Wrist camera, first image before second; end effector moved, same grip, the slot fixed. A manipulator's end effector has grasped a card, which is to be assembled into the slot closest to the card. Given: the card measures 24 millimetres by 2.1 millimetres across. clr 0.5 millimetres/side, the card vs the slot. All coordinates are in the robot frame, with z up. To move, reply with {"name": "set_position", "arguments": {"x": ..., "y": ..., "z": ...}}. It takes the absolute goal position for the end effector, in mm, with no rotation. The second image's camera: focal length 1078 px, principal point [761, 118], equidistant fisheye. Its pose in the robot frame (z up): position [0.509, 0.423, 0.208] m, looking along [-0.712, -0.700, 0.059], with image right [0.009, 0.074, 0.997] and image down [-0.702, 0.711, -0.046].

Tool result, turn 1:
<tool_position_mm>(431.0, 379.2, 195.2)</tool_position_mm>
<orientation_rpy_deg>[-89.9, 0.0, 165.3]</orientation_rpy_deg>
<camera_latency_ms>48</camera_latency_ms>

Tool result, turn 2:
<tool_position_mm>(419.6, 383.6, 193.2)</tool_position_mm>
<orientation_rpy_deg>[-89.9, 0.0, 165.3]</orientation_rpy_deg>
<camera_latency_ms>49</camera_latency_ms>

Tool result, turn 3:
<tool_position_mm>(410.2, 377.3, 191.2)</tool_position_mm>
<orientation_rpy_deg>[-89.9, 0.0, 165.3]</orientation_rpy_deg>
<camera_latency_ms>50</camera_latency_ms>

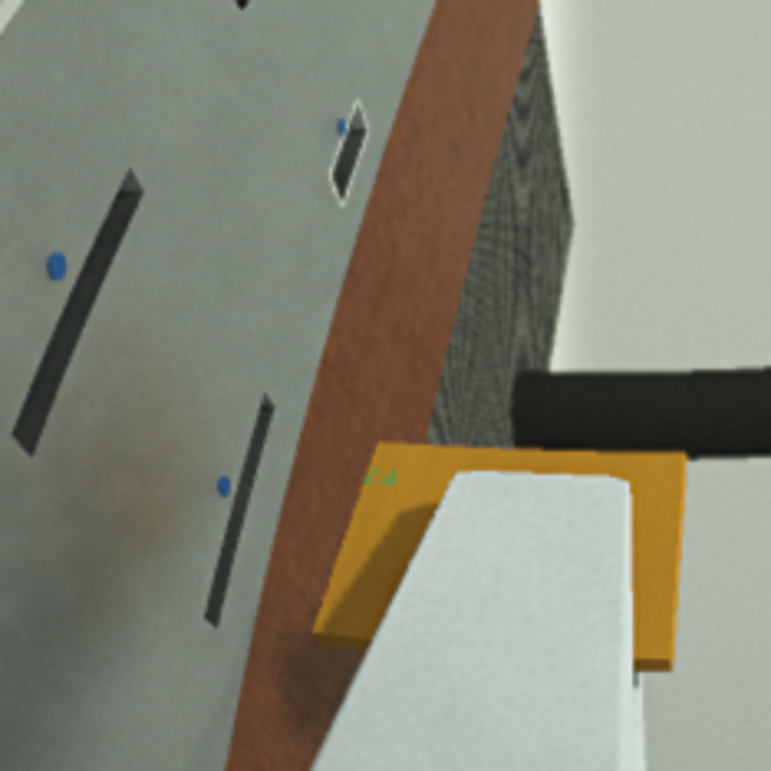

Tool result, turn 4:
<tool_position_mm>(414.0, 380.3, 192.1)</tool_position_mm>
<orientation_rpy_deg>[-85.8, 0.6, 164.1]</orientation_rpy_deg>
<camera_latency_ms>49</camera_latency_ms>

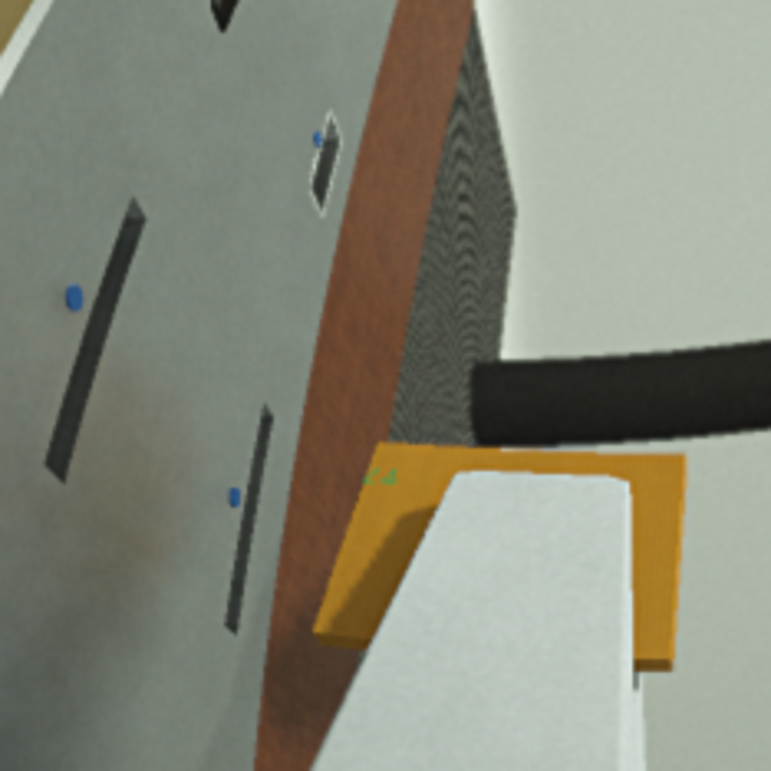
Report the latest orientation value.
[-85.8, 0.6, 164.1]
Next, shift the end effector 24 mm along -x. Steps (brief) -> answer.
Now at (414.0, 380.3, 192.1)
Move by (-24.0, 0.0, 0.0)
x: 414.0 - 24.0 = 390.0
y: 380.3 + 0.0 = 380.3
z: 192.1 + 0.0 = 192.1
Final answer: {"name": "set_position", "arguments": {"x": 390.0, "y": 380.3, "z": 192.1}}
